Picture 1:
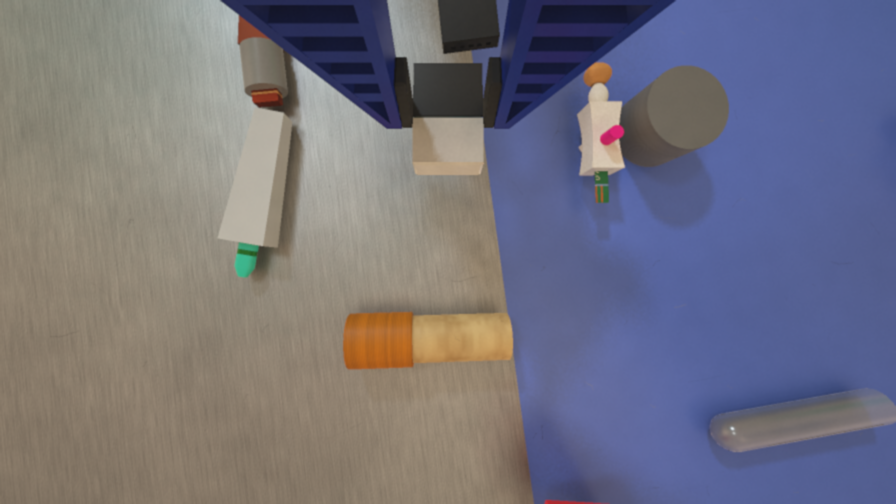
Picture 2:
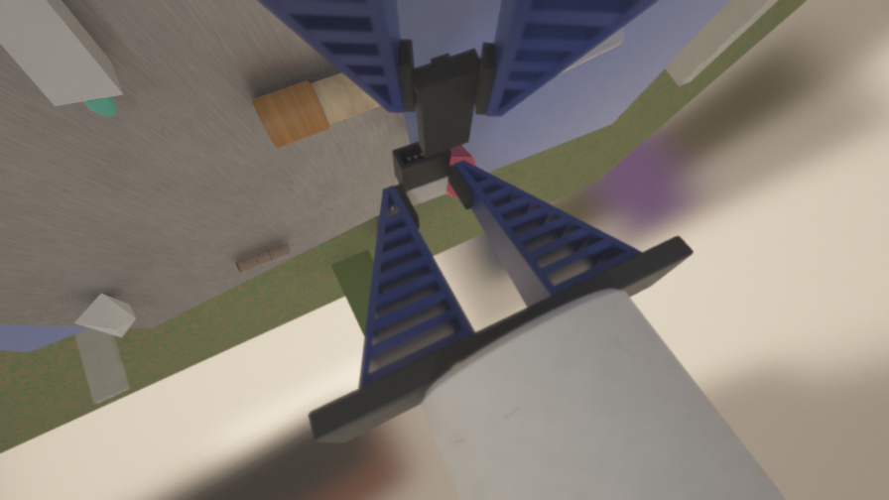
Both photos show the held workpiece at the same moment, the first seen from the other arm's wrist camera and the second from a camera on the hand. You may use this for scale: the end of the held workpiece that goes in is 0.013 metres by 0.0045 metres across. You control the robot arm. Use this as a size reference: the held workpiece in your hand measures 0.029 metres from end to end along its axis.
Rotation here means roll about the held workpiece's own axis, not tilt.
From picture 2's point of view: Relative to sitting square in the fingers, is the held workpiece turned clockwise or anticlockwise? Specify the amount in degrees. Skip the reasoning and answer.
anticlockwise, 24 degrees
